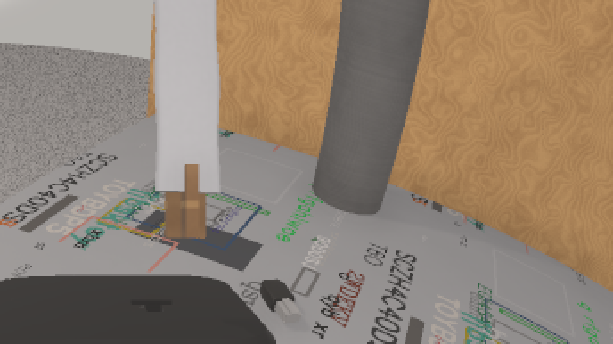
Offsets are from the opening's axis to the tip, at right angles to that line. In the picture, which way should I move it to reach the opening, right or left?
left
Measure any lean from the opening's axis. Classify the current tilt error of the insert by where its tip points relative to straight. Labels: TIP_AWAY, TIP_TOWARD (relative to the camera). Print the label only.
TIP_TOWARD
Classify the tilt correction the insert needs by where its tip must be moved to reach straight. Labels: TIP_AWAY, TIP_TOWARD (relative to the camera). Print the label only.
TIP_AWAY
